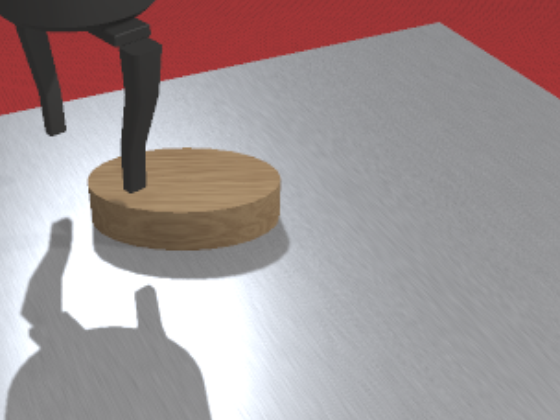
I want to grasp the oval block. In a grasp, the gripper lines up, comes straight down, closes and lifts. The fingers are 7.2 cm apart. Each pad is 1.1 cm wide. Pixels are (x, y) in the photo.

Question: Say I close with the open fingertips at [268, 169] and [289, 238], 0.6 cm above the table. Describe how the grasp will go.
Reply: It slips out as the fingers close.
